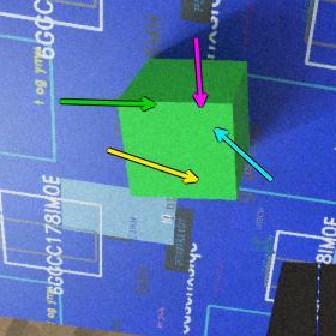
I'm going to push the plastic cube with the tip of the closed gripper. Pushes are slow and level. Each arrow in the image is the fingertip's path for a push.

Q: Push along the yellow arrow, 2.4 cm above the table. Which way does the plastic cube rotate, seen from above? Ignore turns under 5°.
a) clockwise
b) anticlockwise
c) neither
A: b
